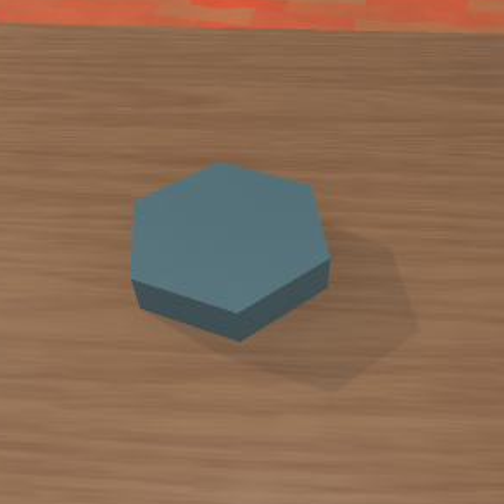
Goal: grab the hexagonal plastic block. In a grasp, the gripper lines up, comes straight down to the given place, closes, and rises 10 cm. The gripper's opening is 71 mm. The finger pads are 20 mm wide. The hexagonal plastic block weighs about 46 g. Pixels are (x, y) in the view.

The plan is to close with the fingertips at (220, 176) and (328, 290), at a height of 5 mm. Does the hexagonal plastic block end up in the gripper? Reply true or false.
true
